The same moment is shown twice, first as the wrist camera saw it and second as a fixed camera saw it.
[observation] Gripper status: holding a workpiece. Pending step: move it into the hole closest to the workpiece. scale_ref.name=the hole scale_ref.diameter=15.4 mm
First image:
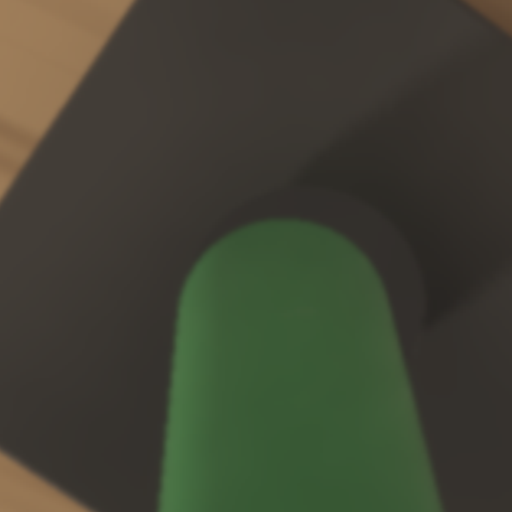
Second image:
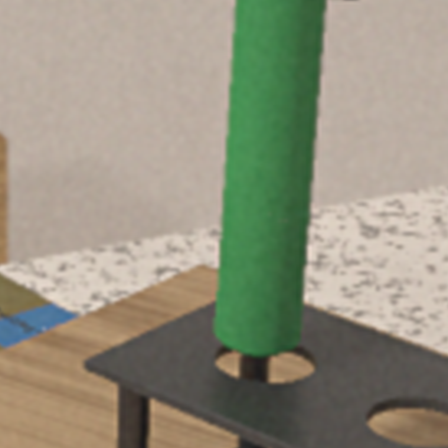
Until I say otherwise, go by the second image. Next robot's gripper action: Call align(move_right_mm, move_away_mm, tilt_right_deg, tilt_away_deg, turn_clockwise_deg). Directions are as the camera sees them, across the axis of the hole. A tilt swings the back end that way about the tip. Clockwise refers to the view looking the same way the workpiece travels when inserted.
align(1.3, 0.1, -2, 4, 0)
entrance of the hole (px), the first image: [305, 307]
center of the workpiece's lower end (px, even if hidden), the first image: [283, 319]
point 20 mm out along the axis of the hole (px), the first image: [303, 374]
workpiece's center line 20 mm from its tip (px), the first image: [291, 415]
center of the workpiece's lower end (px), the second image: [257, 338]
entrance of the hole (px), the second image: [265, 359]
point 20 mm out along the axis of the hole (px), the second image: [269, 236]
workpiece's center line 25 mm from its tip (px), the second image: [267, 189]
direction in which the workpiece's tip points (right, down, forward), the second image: [-0.01, 0.95, 0.32]
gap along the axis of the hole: 3.4 mm
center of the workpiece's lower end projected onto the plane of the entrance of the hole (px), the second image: [256, 359]
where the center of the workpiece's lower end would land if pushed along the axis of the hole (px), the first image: [284, 309]
